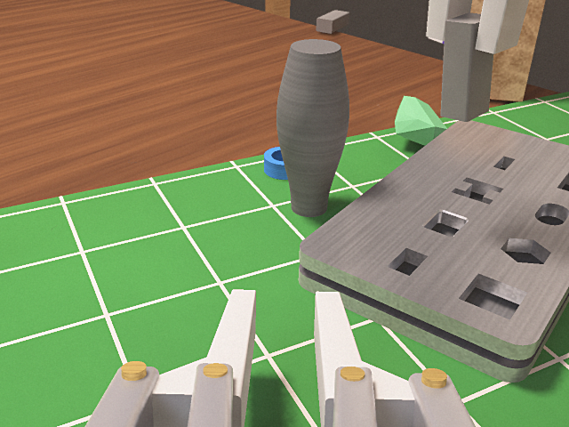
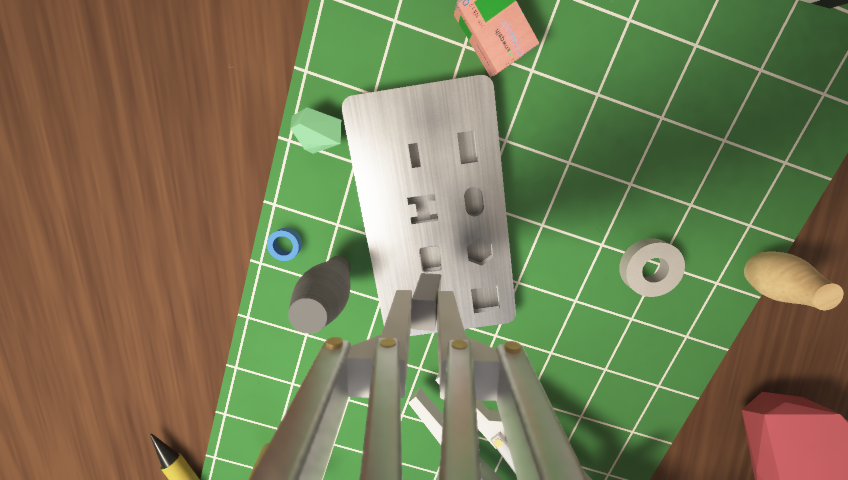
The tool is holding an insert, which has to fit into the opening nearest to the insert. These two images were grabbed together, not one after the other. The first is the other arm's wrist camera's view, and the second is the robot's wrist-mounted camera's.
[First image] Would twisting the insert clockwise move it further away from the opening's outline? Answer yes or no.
Yes
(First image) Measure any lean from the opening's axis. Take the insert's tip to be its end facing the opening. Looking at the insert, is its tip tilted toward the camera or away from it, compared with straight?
toward
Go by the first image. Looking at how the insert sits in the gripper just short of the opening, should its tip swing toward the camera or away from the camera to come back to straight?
Its tip should swing 2° away from the camera.
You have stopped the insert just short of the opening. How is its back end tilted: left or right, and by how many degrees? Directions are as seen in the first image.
Left, 6°
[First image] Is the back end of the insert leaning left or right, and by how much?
Left, 6°
